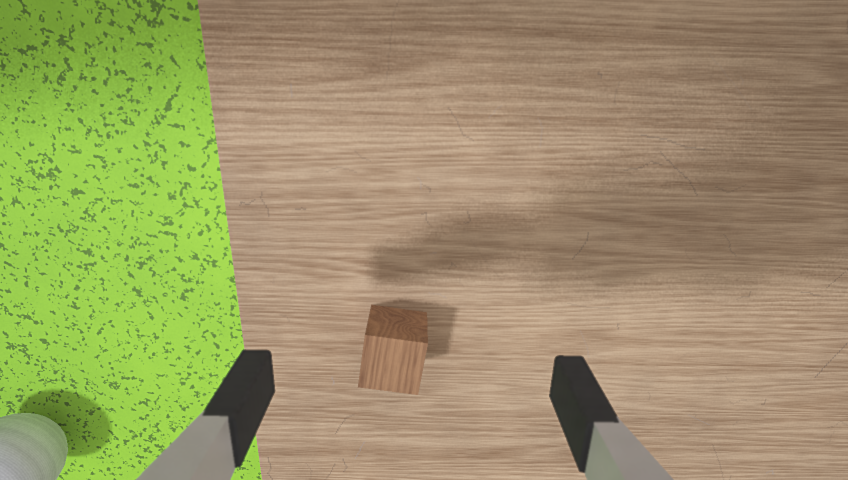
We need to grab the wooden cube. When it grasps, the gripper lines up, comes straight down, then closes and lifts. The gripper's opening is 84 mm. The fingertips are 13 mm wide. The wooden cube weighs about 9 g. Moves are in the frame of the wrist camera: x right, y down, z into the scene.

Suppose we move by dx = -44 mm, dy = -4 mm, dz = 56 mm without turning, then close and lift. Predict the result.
A finger hits the wooden cube on the way in.

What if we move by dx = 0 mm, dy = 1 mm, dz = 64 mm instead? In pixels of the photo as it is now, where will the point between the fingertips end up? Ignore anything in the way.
(416, 332)

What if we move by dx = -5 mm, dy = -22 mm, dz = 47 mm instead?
(403, 287)

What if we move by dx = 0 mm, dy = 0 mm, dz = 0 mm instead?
(413, 374)

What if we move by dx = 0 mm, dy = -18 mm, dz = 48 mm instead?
(416, 295)
